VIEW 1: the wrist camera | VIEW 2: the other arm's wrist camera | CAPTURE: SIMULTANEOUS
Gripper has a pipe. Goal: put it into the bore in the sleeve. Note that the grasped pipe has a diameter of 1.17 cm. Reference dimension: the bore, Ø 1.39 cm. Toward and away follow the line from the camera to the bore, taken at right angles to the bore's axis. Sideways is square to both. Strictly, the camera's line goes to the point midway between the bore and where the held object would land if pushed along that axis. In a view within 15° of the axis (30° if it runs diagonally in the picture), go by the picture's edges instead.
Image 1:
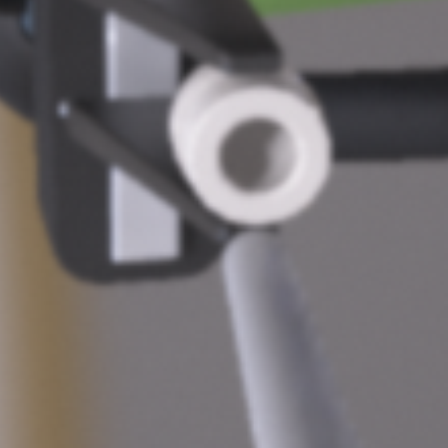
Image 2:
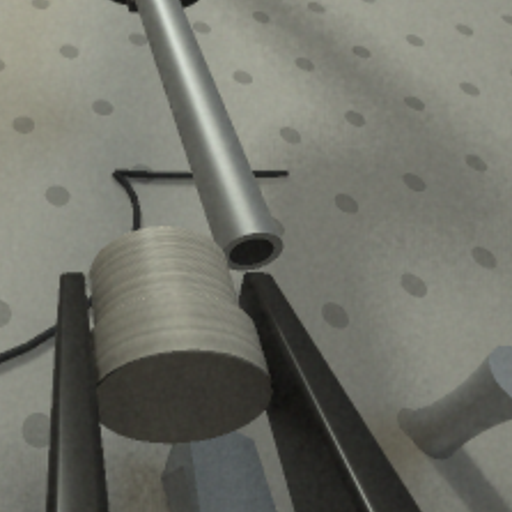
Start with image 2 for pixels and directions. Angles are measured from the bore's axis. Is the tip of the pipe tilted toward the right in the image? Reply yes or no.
yes
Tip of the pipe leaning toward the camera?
No
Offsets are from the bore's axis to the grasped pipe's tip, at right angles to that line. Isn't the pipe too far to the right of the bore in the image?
Yes
